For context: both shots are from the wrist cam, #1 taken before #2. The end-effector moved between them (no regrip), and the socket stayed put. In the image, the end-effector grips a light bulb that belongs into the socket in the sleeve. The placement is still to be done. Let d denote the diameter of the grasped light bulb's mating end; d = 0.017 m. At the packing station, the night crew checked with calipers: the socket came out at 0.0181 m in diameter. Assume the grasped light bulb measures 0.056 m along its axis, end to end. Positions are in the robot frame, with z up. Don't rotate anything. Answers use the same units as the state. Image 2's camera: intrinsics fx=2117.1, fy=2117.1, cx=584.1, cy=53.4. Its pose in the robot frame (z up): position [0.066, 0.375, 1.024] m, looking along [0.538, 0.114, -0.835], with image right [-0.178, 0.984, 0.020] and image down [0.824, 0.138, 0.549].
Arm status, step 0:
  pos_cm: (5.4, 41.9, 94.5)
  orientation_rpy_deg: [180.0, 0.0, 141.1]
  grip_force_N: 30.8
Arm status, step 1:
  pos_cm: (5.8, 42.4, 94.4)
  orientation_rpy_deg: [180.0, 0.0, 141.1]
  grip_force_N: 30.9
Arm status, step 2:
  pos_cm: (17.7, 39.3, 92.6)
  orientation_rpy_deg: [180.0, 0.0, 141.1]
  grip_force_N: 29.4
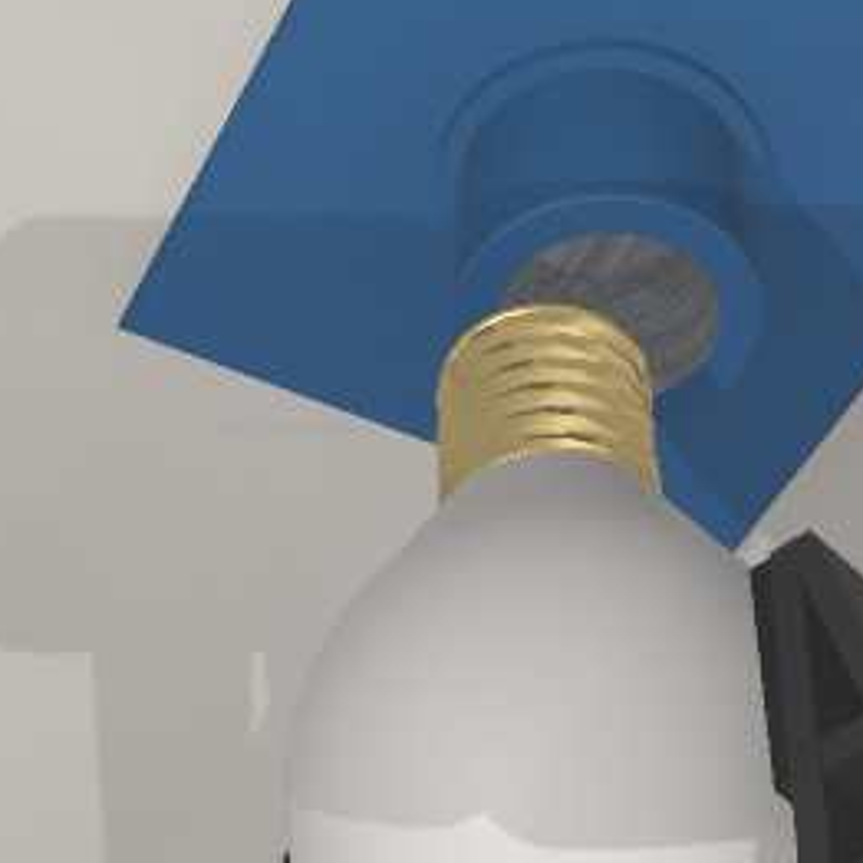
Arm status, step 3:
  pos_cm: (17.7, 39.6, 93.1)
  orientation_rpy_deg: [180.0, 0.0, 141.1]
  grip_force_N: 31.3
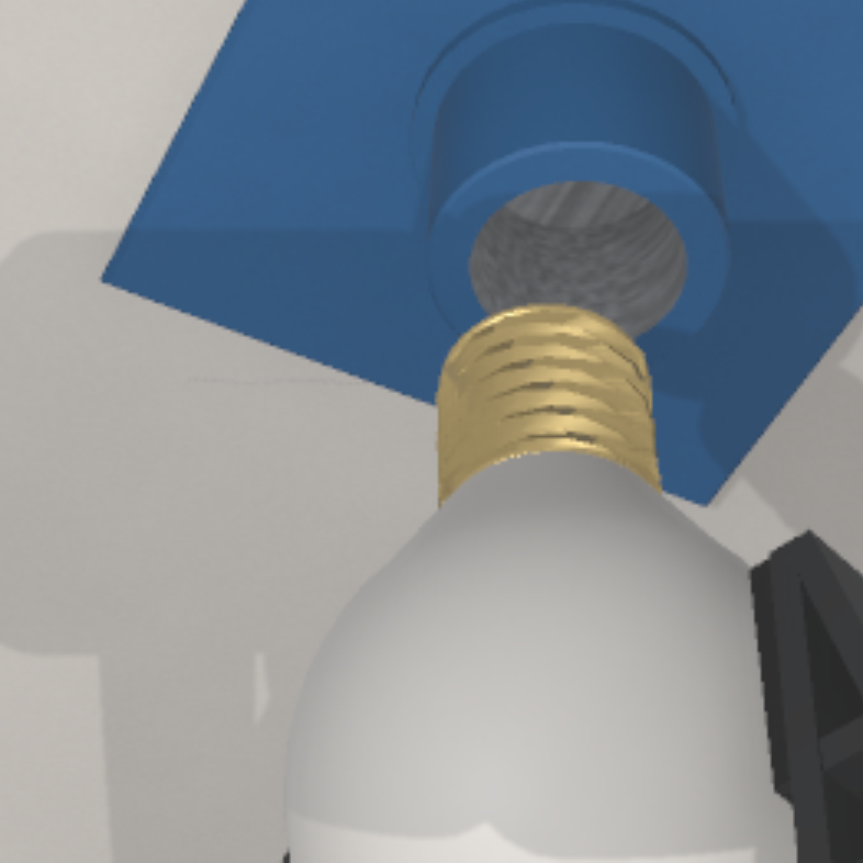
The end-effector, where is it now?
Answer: (17.7, 39.6, 93.1)

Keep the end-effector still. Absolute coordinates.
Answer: (17.7, 39.6, 93.1)

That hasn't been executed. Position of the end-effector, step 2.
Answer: (17.7, 39.3, 92.6)
